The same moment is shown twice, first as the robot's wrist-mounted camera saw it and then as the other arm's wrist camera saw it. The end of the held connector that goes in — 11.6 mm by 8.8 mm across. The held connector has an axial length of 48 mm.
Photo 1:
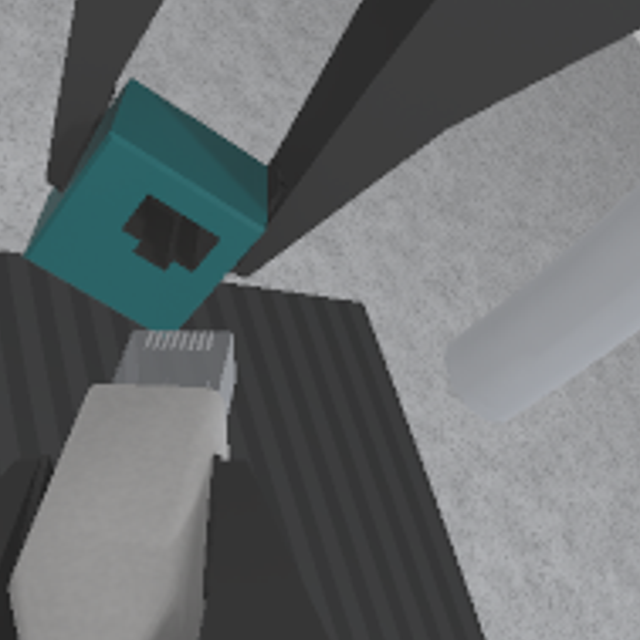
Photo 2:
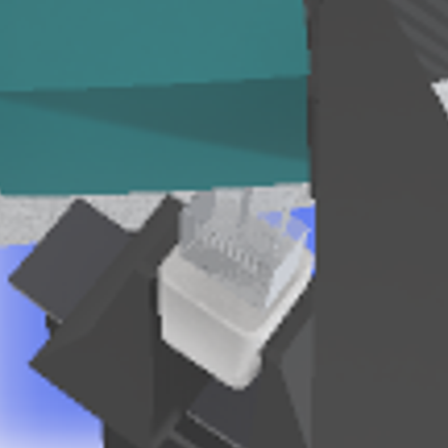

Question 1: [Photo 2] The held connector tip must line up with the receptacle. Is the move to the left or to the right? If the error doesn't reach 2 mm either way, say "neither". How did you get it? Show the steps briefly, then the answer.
Tip at (245, 218), receptacle at (182, 106)
Gap along the axis ≈ 24.6 mm
Pushed straight in, it lands at (229, 117)
Its miss has a component of 44.8 px to the right
Scale that way ≈ 11.77 px/mm
Offset = 44.8 / 11.77 = 3.8 mm
Answer: Left
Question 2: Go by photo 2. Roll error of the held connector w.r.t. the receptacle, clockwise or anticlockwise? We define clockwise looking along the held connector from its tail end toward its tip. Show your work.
Across its tip, its midline runs from (200, 187) to (292, 249)
Matched to the receptacle, that would run from (189, 219) to (301, 216)
So it's rolled about 39° anticlockwise
Answer: Anticlockwise
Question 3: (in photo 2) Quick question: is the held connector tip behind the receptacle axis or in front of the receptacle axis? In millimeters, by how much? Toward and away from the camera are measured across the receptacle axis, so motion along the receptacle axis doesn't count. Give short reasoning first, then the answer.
Photo 2: tip at (245, 218), receptacle at (182, 106)
Photo 1: tip at (185, 353), receptacle at (170, 233)
Let g be the gap along the axis, d the offset away from photo 2's camera, and s the offset to the right in photo 2
s ≈ 3.8 mm
In photo 2 it looks 12.9 mm out along the axis: 0.45 g - 0.89 d + 0.04 s = 12.9
In photo 1 it looks 13.4 mm out along the axis: 0.53 g + 0.72 d + 0.45 s = 13.4
Solving: g = 24.6 mm, d = -1.9 mm
Answer: In front, 1.9 mm
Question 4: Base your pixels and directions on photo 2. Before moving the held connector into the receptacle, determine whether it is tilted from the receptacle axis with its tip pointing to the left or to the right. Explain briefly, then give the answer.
Tip at (245, 218)
30 mm back along its center line: (231, 302)
If it were straight, that would be at (259, 299)
The difference has a component of 27.7 px to the left
At about 7.9 px/mm, that's 27.7 / 7.9 = 3.5 mm
Its tail end leans asin(3.5 / 30) = 7° that way, so its tip points to the right
Answer: Right
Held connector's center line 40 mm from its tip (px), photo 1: (106, 619)
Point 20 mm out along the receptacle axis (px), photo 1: (154, 320)
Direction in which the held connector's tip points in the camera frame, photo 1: [0.09, -0.54, 0.84]
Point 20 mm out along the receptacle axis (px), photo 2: (202, 193)
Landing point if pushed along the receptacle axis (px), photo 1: (200, 242)
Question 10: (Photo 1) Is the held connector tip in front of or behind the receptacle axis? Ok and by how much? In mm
Behind, 0.6 mm
